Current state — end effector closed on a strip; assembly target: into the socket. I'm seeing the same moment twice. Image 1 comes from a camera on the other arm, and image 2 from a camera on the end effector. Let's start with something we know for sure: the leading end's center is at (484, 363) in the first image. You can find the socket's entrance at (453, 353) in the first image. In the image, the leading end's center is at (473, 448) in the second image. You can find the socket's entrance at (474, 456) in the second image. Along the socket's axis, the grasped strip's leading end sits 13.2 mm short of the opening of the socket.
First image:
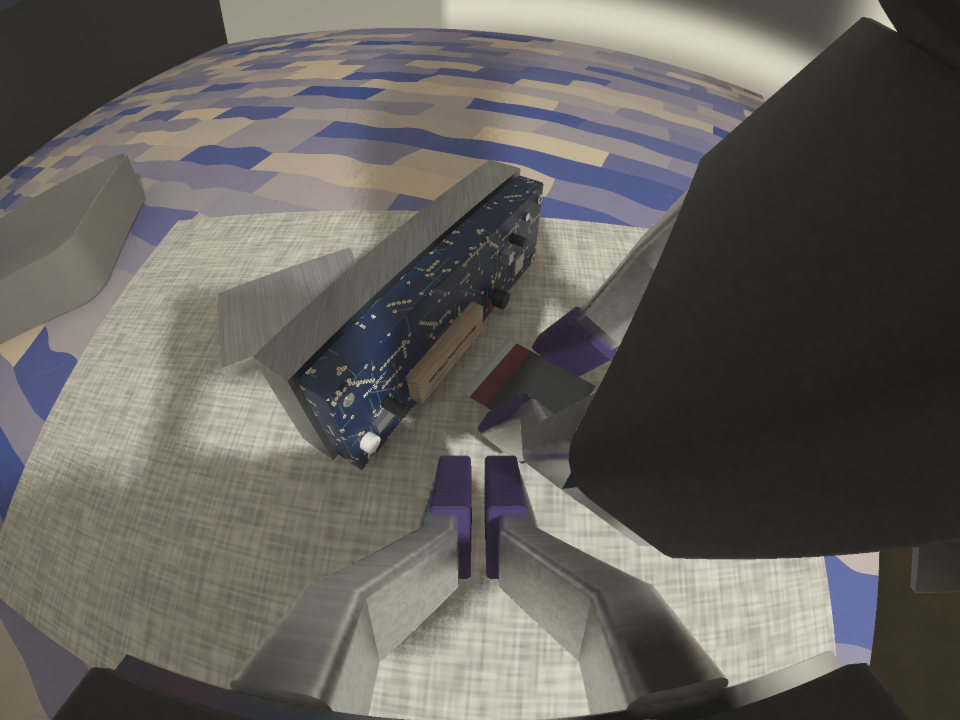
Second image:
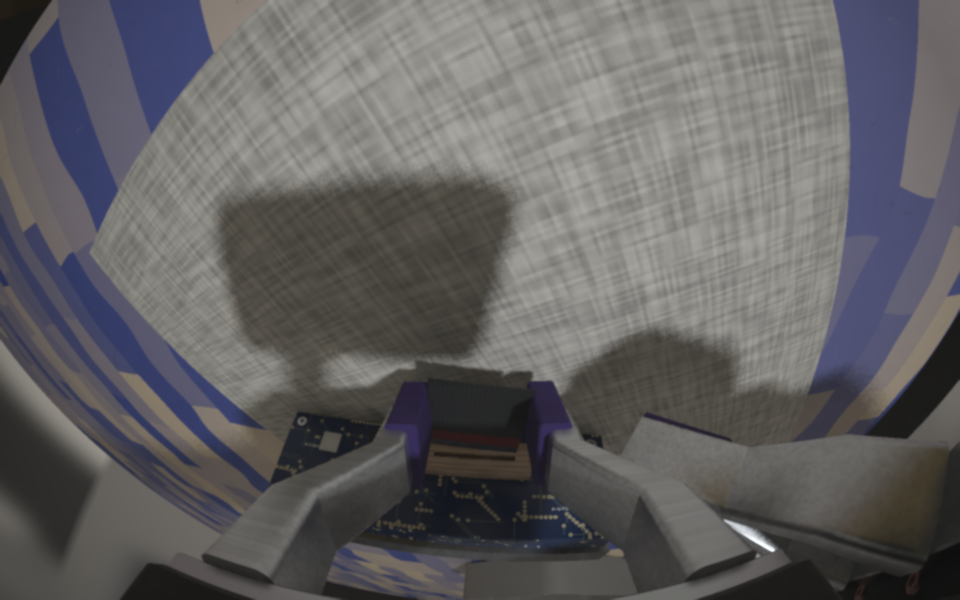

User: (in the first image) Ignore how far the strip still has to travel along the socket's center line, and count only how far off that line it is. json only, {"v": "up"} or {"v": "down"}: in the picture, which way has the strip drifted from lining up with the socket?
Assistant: {"v": "up"}
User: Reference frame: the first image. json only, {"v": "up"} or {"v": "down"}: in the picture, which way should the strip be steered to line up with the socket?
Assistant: {"v": "down"}
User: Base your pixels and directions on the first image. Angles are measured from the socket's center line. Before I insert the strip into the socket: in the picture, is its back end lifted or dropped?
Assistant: Dropped
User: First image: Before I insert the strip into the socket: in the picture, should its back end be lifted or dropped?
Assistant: Lifted
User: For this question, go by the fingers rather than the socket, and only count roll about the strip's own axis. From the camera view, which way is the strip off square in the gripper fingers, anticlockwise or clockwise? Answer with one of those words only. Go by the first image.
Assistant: clockwise
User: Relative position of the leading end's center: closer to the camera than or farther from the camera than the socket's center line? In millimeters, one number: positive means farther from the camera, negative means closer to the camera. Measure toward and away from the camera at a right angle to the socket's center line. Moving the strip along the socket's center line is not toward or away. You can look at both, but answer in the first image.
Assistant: -3.0
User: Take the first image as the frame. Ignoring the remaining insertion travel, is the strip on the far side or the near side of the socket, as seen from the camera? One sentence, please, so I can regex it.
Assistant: It is on the near side.
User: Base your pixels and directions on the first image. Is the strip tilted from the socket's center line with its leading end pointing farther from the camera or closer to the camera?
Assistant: Farther
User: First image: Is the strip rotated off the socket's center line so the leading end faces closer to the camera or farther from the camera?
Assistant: Farther
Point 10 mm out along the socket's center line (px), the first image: (477, 365)
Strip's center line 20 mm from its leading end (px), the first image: (534, 391)
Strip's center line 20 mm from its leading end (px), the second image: (477, 417)
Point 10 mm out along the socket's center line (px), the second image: (474, 443)
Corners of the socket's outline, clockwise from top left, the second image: (434, 451), (515, 456), (515, 460), (433, 455)
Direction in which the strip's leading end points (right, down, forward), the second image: [-0.07, 0.76, 0.65]
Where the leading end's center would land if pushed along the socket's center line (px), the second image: (474, 464)
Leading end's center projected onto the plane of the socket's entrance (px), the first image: (452, 348)
